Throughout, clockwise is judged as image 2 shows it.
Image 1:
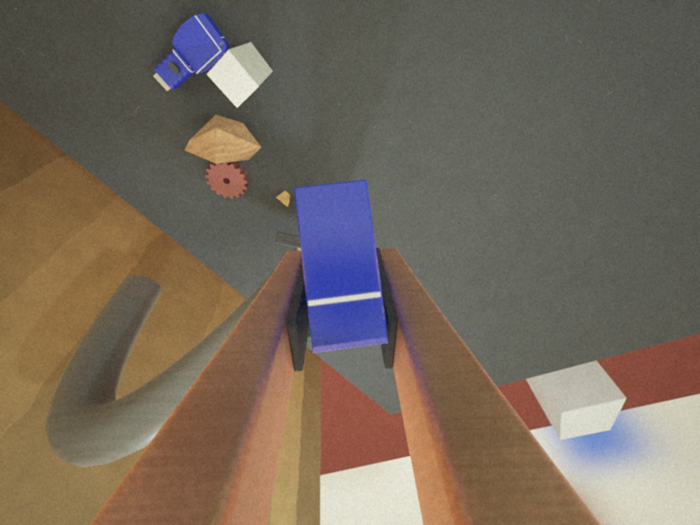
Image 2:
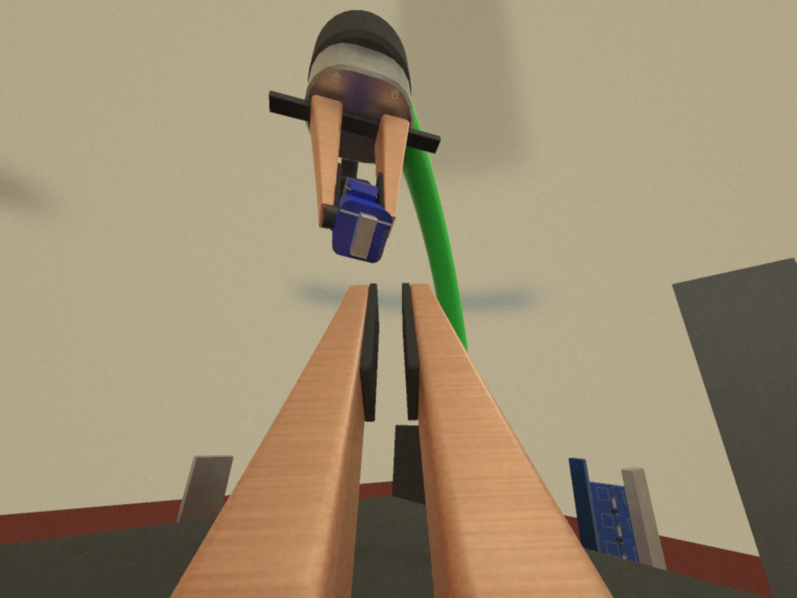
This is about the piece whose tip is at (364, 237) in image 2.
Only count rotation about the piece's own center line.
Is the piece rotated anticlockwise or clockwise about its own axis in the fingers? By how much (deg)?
clockwise, 6°
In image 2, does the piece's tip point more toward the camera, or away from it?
toward
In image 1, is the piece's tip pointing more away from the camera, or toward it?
away
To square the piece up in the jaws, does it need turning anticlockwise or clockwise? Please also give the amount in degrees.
anticlockwise, 6°
